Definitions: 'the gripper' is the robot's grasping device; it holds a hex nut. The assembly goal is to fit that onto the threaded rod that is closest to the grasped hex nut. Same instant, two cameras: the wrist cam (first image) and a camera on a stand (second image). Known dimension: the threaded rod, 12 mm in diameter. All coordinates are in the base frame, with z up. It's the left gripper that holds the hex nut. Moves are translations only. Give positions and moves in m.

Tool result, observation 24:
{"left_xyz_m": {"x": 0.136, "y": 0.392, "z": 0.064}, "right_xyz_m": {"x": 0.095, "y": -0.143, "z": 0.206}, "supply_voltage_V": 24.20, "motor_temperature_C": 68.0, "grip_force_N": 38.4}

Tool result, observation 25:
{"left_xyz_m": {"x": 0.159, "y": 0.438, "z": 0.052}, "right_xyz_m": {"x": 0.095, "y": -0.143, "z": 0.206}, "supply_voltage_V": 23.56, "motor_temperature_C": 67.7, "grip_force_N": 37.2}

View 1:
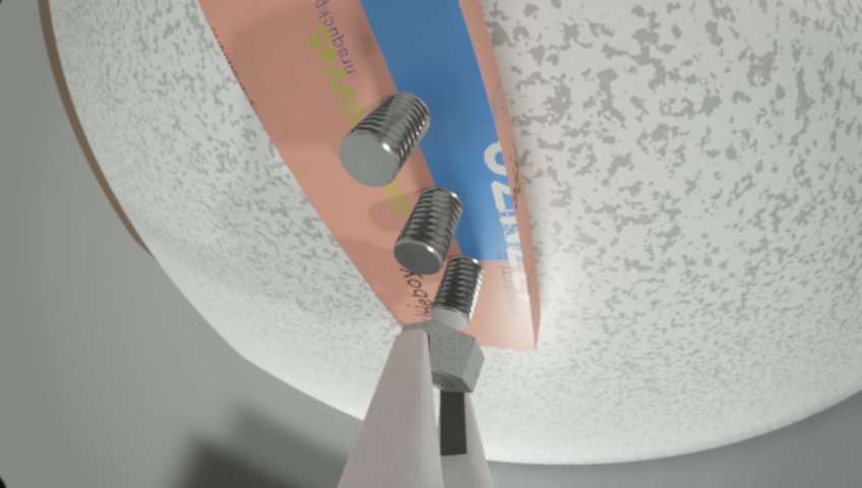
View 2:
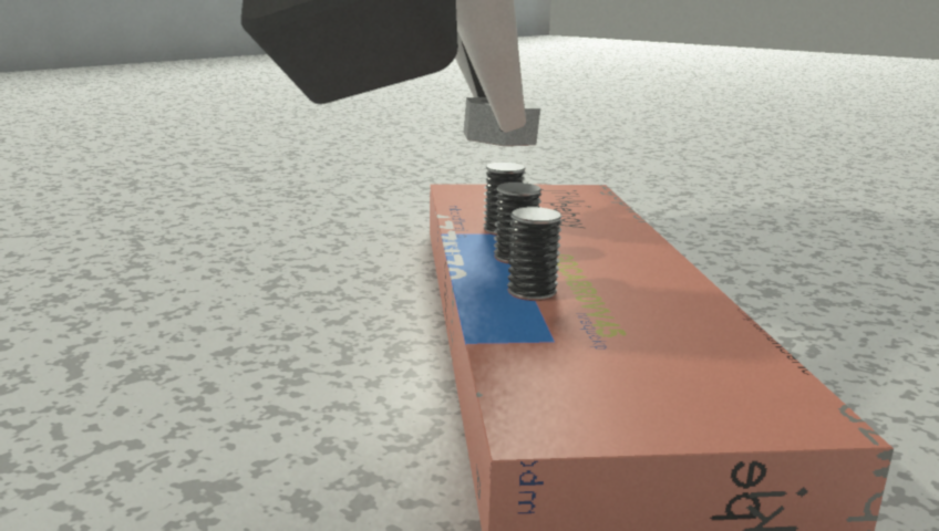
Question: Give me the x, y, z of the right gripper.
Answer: {"x": 0.095, "y": -0.143, "z": 0.206}
